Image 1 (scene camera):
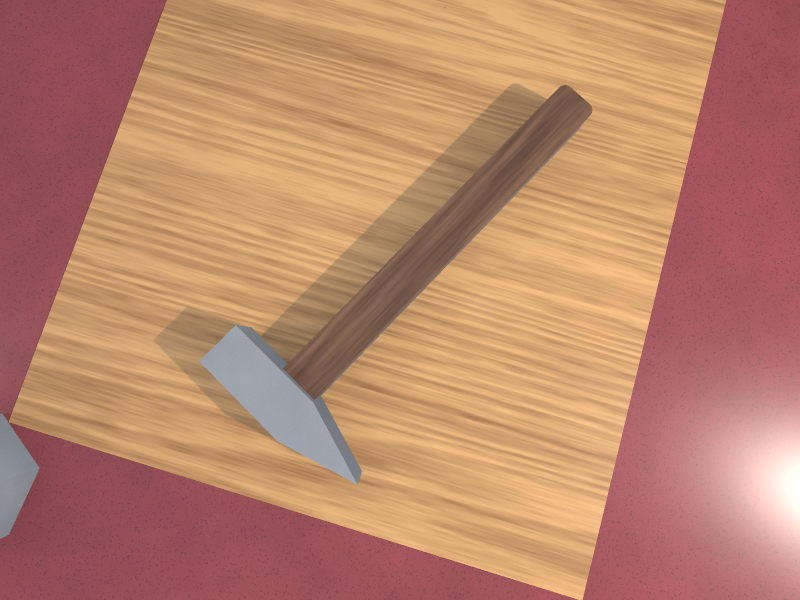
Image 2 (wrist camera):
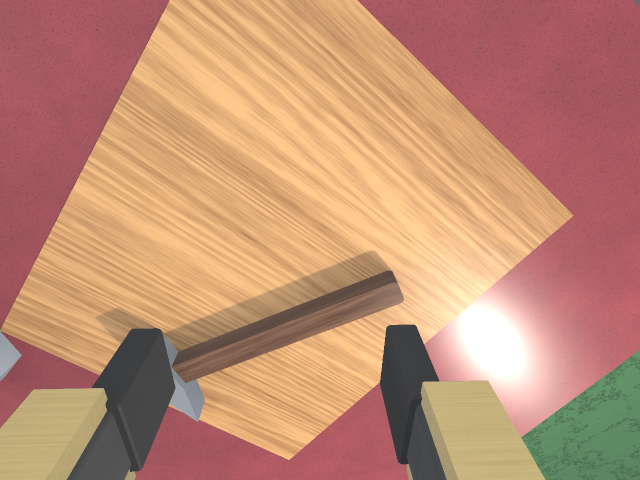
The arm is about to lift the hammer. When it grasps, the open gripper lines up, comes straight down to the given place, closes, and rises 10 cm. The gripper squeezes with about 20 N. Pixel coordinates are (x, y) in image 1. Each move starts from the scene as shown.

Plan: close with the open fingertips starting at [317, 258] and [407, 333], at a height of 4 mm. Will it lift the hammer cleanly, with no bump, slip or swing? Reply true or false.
true

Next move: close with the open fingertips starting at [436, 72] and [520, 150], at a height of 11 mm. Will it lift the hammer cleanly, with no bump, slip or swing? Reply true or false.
false

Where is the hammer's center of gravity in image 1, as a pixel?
[300, 375]

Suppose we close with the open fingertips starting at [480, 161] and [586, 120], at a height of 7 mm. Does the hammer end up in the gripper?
No

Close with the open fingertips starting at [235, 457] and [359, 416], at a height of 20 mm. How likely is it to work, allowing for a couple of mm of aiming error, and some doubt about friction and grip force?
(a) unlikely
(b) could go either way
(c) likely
c

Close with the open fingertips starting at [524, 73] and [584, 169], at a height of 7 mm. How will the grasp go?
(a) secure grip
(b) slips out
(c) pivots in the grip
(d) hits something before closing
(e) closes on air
c

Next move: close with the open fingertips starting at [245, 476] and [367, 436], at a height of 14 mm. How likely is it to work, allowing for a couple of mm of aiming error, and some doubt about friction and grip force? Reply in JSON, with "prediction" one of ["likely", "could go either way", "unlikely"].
{"prediction": "could go either way"}

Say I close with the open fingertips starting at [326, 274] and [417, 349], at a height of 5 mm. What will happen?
It's held firmly, and lifts cleanly.

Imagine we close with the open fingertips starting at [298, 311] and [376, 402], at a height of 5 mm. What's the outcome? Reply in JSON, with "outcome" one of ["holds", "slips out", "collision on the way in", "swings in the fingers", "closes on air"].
{"outcome": "holds"}

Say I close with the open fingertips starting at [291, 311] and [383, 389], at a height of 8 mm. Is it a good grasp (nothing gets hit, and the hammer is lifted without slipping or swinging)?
Yes
